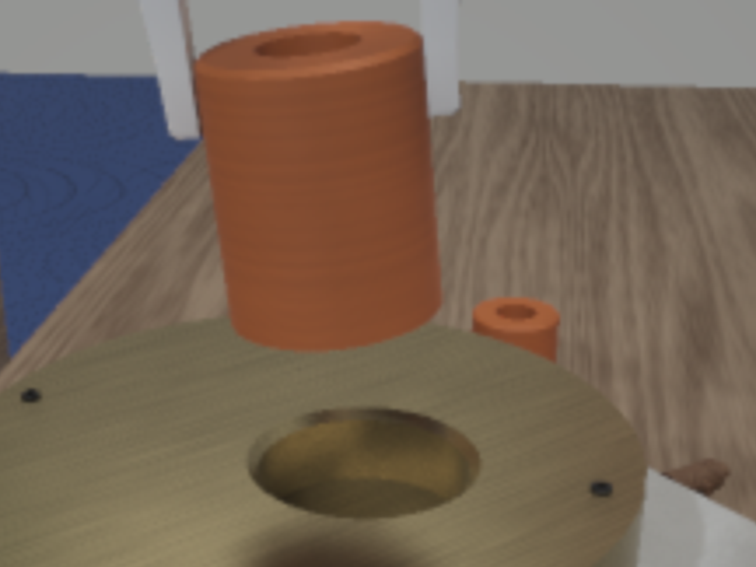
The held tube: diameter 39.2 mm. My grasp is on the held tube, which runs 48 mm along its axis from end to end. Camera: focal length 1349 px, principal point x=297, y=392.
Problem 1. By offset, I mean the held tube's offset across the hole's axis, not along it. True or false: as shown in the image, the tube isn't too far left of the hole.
False
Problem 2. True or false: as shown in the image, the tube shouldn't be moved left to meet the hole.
True
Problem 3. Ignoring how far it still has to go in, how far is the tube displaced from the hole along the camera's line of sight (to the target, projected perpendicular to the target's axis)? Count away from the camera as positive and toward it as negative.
+3.5 mm
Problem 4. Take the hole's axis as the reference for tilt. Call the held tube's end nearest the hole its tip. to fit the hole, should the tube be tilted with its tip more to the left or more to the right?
left
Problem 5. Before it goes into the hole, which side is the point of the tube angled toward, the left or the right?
It's angled toward the right.
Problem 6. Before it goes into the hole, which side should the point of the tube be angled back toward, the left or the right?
It should be angled back toward the left.
